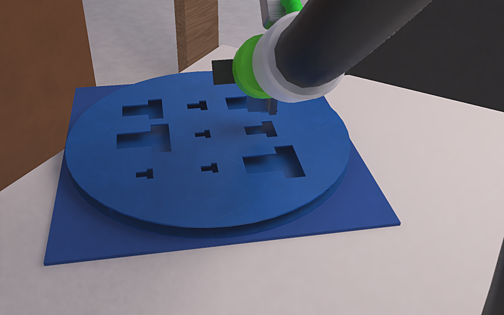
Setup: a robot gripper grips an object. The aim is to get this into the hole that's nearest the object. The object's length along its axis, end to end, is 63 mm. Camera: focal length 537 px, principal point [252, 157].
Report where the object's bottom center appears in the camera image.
[260, 108]

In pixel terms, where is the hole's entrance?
[259, 129]

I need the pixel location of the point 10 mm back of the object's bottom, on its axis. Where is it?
[260, 101]

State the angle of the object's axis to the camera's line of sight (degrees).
57 degrees

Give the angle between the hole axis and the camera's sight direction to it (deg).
58 degrees

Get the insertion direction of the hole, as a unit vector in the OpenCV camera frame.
[-0.02, 0.82, 0.57]

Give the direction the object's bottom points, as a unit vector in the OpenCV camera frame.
[-0.06, 0.78, 0.62]

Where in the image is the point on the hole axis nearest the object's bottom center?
[260, 108]

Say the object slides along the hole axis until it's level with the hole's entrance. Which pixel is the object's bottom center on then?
[259, 128]

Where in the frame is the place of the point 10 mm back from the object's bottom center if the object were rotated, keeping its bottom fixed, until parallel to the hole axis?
[260, 100]

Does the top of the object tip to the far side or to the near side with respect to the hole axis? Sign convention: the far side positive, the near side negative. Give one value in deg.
-3

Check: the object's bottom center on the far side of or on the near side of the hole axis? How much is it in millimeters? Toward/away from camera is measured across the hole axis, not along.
Unclear from this view: probably between 1.0 mm to the near side and 9.0 mm to the far side. A closer look or another angle would help.
